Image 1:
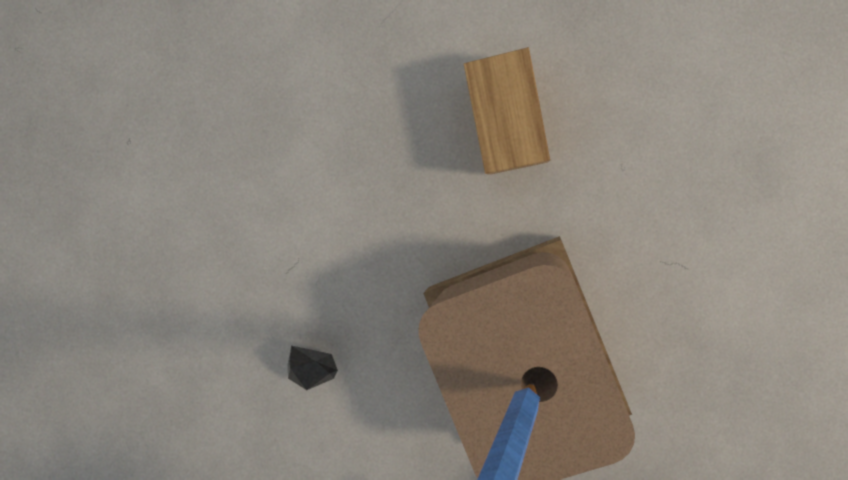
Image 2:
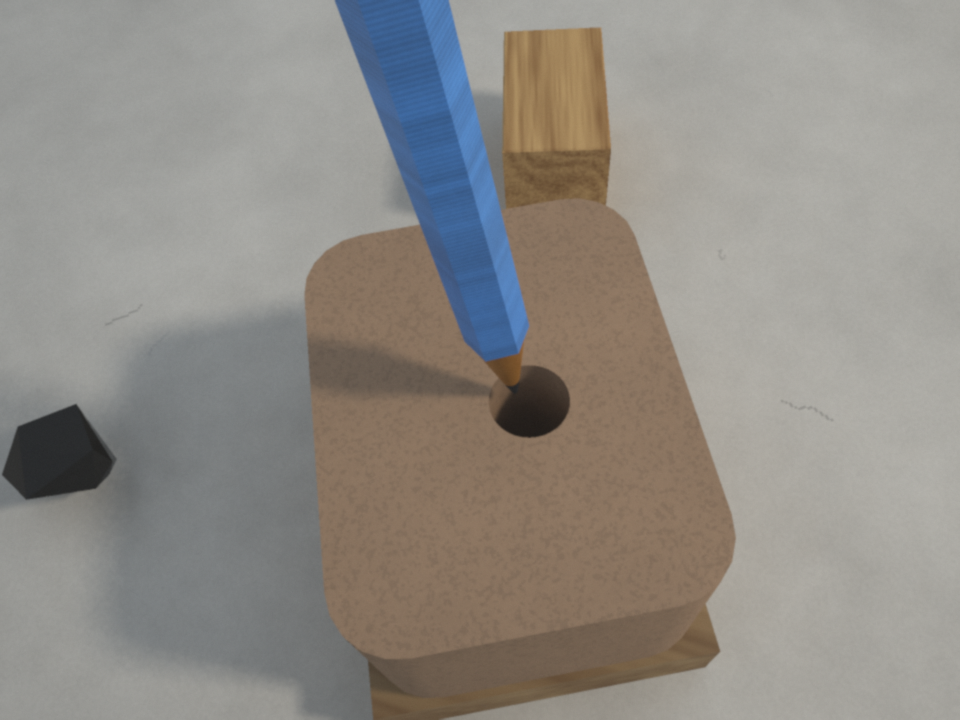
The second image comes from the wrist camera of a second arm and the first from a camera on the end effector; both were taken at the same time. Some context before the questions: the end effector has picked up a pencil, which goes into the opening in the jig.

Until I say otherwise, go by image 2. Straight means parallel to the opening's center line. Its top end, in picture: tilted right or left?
left
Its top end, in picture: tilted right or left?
left
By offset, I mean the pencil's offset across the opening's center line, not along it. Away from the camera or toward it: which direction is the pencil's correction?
Toward the camera.
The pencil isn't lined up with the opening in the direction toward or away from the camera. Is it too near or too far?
Too far
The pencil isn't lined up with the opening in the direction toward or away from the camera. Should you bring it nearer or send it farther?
Nearer
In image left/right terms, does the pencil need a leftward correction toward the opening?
No
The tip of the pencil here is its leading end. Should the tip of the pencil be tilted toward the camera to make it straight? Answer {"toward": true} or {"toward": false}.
{"toward": false}
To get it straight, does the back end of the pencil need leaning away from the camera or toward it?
Toward the camera
